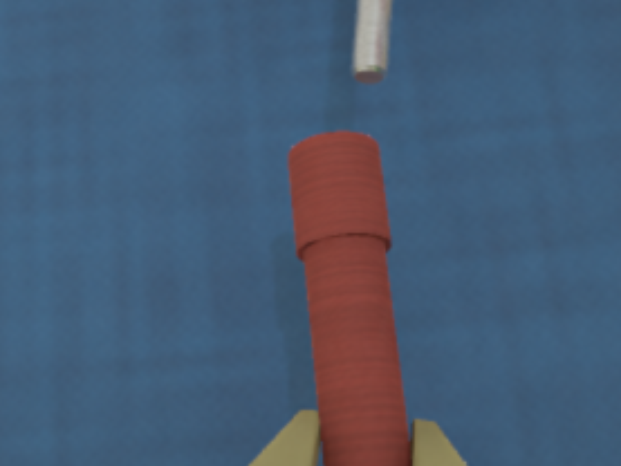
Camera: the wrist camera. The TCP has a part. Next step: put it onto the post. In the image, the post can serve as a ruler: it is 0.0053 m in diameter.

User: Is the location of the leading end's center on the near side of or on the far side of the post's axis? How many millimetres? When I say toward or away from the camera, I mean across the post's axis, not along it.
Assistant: Far side, 9.9 mm

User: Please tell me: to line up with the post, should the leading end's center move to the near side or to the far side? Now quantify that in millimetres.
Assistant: Near side, 9.9 mm

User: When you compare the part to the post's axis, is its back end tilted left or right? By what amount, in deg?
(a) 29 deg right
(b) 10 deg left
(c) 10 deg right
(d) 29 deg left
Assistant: c

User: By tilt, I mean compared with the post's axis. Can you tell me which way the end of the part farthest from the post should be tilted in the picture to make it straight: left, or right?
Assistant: Left

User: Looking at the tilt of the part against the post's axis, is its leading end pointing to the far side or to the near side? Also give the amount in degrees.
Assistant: Far side, 3 deg

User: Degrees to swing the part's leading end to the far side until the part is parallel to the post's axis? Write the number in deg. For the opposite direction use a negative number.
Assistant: -3

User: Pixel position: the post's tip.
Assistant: (368, 77)

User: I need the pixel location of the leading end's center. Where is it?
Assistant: (333, 151)

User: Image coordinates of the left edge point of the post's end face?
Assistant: (354, 76)

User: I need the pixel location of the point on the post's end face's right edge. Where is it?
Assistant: (383, 78)

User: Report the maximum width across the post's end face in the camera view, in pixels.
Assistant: 28 px

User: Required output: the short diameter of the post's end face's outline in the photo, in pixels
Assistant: 14 px

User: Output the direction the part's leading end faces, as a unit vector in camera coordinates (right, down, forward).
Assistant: [-0.07, -0.94, 0.33]

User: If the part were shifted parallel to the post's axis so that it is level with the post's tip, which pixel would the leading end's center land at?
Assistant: (337, 106)

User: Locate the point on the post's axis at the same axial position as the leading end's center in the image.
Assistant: (365, 126)
